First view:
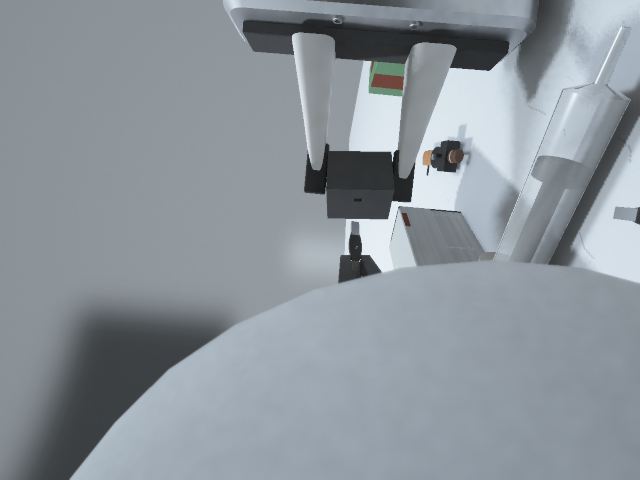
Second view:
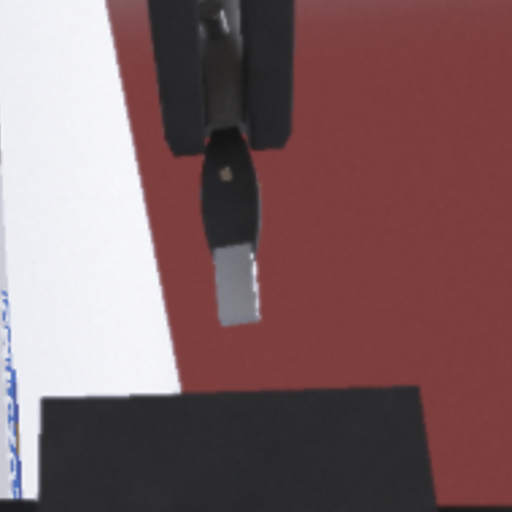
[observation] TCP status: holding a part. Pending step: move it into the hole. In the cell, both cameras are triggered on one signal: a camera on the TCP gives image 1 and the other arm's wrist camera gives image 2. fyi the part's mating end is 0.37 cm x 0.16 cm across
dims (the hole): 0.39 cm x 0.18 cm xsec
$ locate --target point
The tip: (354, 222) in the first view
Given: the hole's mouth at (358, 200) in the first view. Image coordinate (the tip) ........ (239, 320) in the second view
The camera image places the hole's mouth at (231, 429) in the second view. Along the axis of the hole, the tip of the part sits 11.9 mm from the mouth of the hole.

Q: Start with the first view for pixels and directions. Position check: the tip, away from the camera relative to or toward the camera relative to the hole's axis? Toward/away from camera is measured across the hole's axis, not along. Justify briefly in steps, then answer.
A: The first view: tip at (354, 222), hole at (358, 200)
The second view: tip at (239, 320), hole at (231, 429)
Let g be the gap along the axis, d the offset away from the first view's camera, and s the offset to the right in the first view
s ≈ -1.5 mm
In the first view it looks 10.3 mm out along the axis: 0.79 g + 0.61 d = 10.3
In the second view it looks 10.2 mm out along the axis: 0.91 g - 0.4 d + 0.05 s = 10.2
Solving: g = 11.9 mm, d = 1.4 mm
=> Away
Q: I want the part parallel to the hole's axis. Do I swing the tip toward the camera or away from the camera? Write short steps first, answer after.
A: Tip at (354, 222)
20 mm back along its center line: (355, 259)
If it were straight, that would be at (354, 260)
The difference has a component of 1.2 px toward the camera
At about 1.09 px/mm, that's 1.2 / 1.09 = 1.1 mm
Its tail end leans asin(1.1 / 20) = 3° that way, so its tip points away from the camera
=> Toward
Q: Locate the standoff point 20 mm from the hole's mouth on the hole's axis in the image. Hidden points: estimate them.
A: (358, 235)
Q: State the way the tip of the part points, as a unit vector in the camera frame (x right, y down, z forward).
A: [0.03, -0.81, 0.59]
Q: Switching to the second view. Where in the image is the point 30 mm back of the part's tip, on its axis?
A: (220, 64)
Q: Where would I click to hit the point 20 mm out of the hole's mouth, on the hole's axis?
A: (219, 240)
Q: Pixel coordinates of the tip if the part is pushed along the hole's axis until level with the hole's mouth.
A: (247, 436)
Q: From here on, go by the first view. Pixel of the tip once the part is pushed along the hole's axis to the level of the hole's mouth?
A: (354, 201)
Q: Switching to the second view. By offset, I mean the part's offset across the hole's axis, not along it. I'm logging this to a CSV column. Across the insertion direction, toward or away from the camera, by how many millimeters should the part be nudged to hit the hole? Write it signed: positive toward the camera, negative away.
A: 1.6
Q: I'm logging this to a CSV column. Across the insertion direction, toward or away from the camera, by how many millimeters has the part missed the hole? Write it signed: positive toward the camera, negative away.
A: -1.6
